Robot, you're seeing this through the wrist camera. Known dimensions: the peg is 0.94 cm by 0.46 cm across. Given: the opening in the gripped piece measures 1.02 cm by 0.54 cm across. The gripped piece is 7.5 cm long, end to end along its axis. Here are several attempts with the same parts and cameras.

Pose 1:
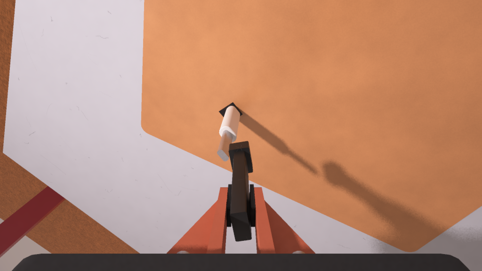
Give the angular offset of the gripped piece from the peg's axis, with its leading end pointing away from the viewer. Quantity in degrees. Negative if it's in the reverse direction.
3

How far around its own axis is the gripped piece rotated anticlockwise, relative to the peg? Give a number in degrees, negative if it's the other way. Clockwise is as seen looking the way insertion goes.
-28

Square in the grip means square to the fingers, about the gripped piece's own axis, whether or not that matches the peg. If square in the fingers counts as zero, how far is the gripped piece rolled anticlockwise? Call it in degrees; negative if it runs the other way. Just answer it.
10

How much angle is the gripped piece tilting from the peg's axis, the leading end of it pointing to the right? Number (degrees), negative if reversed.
-2

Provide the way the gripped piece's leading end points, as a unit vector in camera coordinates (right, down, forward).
[0.00, -0.34, 0.94]

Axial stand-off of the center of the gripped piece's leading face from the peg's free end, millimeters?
2 mm

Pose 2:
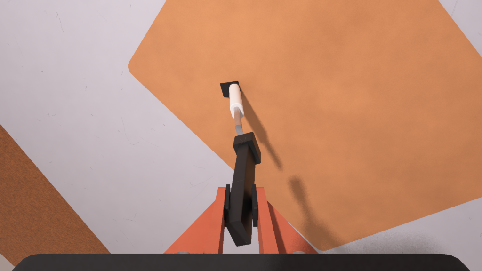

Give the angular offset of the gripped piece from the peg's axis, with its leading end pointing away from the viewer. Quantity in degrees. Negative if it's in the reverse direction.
0

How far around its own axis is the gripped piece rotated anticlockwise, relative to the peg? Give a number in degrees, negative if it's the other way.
6

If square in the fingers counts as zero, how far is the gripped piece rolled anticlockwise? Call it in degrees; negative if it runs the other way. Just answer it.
19

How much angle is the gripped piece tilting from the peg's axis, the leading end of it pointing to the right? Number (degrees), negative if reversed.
7

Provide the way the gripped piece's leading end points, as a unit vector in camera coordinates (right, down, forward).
[0.08, -0.47, 0.88]

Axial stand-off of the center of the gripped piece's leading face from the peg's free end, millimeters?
24 mm

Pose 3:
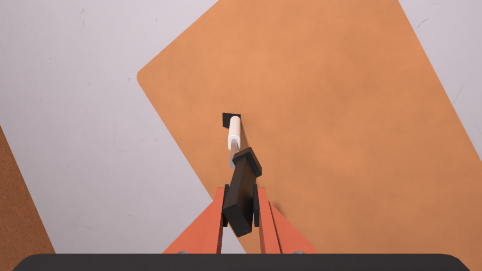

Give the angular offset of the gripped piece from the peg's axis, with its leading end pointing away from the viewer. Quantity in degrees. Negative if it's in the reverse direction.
6

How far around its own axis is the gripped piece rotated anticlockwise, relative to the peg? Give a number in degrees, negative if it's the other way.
28

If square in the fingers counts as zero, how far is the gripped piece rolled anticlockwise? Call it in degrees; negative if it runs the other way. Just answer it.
27

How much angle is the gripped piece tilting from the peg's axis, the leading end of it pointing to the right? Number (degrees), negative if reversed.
5

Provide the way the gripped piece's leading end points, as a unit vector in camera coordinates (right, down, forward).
[0.09, -0.24, 0.97]

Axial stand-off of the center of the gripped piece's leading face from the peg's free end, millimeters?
12 mm

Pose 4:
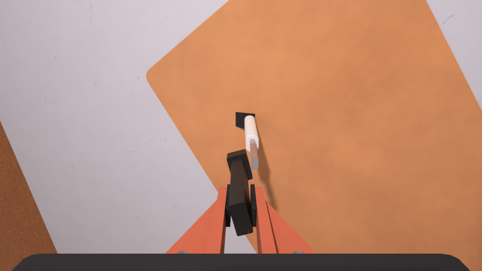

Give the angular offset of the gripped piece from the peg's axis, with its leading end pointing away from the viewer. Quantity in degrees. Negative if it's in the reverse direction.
8

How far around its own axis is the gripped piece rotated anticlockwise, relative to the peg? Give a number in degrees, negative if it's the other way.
15

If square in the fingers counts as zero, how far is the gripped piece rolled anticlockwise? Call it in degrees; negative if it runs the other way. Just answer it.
15

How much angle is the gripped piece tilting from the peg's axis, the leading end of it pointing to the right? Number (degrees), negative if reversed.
-1

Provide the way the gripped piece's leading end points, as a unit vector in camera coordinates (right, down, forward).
[-0.01, -0.21, 0.98]

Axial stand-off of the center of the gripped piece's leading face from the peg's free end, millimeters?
5 mm

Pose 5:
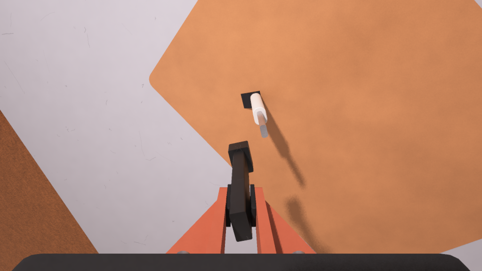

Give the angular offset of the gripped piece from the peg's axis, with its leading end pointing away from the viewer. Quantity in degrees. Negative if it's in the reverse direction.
0

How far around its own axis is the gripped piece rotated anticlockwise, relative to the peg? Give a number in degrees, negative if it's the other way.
-1

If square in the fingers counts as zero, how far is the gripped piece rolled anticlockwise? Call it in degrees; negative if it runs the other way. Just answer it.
13

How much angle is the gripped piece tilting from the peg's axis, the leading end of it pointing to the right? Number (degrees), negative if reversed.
0

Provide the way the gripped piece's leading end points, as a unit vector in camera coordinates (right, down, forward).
[0.00, -0.34, 0.94]

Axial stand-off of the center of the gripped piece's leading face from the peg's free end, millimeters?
10 mm

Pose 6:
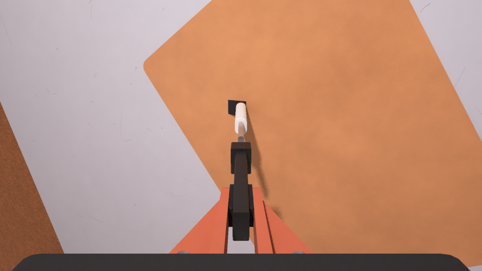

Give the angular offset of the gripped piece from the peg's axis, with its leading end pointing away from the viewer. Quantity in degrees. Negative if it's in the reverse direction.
0

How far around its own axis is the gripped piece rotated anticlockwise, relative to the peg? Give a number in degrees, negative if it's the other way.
0

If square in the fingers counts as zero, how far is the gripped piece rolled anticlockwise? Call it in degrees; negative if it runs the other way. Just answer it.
0

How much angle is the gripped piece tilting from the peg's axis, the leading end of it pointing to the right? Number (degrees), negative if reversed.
0

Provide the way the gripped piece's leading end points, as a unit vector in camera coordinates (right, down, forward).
[0.00, -0.34, 0.94]

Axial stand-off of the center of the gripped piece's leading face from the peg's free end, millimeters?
22 mm

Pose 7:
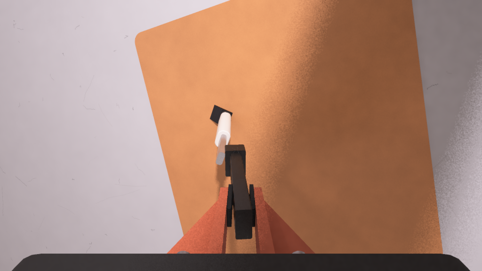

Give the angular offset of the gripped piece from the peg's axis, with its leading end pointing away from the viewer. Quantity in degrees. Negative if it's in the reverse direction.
2

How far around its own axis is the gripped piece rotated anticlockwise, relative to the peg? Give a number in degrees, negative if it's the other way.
20

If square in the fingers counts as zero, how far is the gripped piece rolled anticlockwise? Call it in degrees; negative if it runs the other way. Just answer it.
0

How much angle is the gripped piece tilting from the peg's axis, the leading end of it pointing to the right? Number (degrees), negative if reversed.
-3

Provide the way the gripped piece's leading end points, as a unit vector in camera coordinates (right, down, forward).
[-0.07, -0.30, 0.95]

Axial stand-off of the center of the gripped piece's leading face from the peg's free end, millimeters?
1 mm

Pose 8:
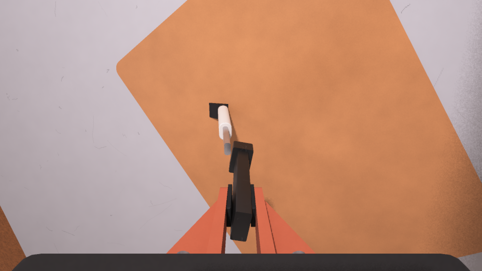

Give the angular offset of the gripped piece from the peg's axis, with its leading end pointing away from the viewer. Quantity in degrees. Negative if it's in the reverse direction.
1

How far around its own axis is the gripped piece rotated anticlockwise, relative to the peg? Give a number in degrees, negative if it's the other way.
-10

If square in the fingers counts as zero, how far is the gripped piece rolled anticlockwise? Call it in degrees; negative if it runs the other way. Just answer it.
-10

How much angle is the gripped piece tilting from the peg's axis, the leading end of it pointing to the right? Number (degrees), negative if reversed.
5

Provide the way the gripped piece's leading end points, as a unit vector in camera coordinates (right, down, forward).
[0.00, -0.34, 0.94]

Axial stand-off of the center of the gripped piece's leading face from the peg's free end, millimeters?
12 mm
